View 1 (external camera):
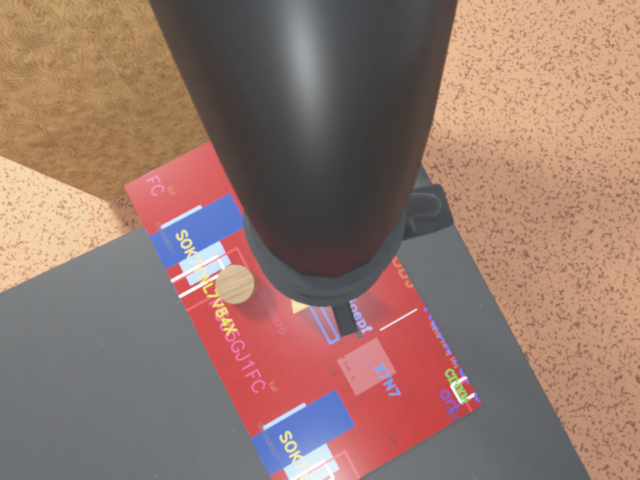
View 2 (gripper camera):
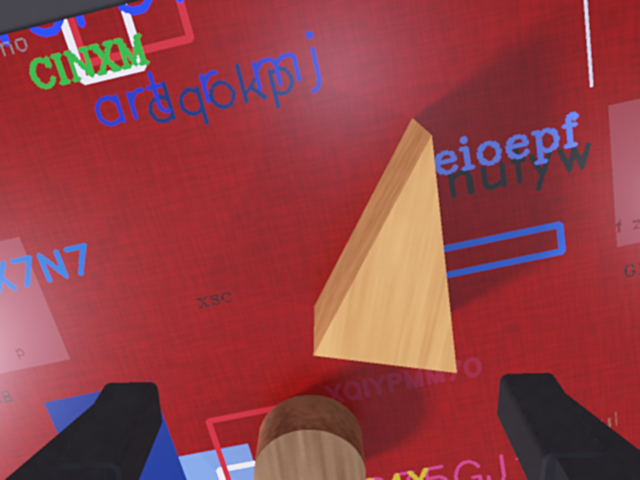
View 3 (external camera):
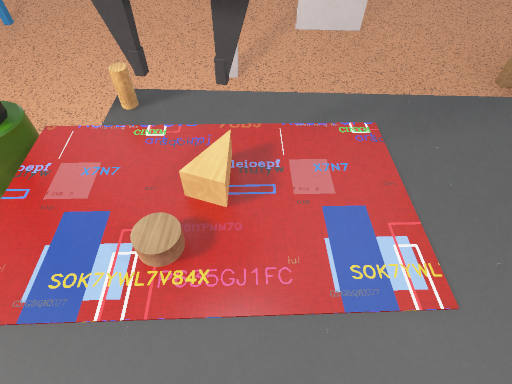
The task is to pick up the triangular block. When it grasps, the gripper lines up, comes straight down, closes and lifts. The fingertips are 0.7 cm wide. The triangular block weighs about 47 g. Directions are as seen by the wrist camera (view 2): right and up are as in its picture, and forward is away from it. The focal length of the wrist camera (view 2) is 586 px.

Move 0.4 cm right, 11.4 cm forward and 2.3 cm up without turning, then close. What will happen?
A finger hits the triangular block on the way in.
